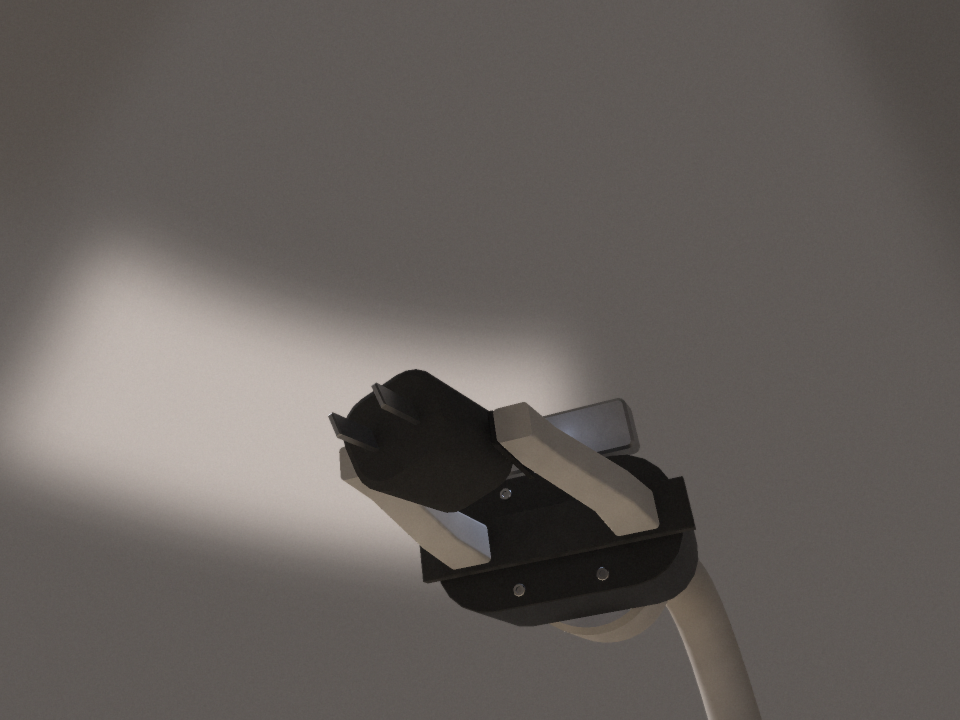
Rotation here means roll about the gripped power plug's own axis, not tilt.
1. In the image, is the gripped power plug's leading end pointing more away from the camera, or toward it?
Toward
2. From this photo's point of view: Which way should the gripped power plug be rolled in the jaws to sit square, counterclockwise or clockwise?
Clockwise
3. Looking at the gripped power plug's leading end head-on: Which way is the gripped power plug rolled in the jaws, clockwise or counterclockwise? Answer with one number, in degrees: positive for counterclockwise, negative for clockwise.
18
